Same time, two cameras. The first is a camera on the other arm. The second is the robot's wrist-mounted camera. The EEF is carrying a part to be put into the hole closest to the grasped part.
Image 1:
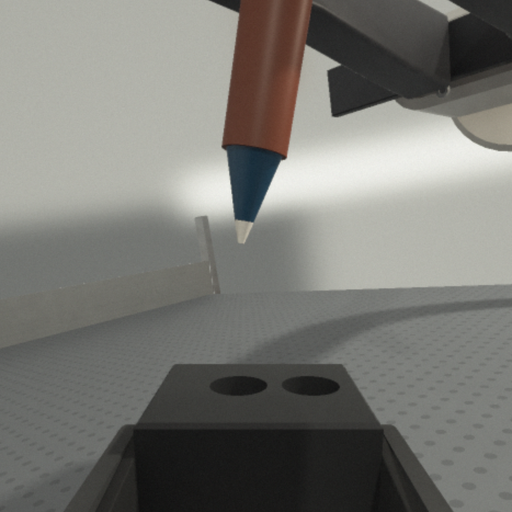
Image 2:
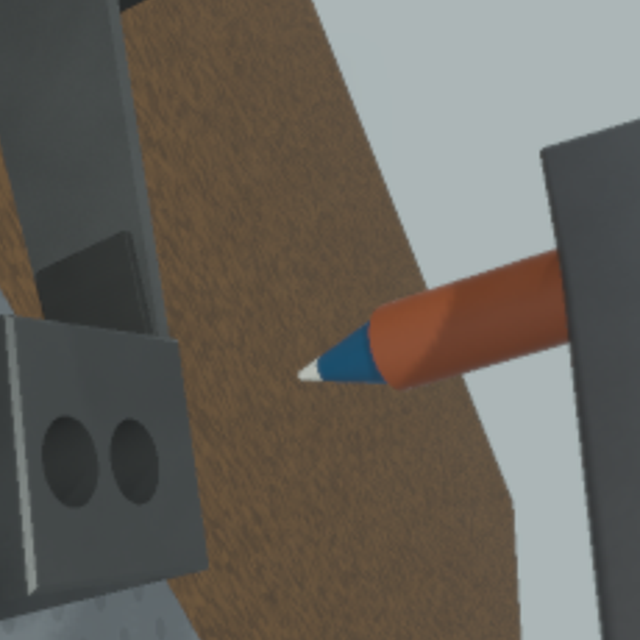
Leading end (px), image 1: x=240, y=243
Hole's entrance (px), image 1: x=238, y=385
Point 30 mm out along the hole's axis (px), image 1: x=236, y=237
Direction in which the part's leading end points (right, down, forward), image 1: [-0.16, 0.96, 0.22]
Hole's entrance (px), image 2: x=135, y=461
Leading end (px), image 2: x=301, y=375
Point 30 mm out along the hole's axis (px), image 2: x=316, y=409
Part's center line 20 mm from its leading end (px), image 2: x=421, y=338
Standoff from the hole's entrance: 0.029 m
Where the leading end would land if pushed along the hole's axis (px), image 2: x=127, y=426
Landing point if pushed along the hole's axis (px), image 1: x=242, y=393

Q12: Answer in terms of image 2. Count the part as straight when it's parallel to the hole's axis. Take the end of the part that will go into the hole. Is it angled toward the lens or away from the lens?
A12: Away from the lens

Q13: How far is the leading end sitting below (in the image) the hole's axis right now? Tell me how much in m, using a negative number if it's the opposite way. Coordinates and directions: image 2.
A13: -0.005

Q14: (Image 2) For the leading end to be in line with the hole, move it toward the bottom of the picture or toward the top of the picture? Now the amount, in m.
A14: 0.005 m down

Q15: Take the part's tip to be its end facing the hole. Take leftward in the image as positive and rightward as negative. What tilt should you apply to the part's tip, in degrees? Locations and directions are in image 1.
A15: -9.1°

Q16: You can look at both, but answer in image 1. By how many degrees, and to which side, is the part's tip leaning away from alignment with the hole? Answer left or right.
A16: 9.1 degrees, left
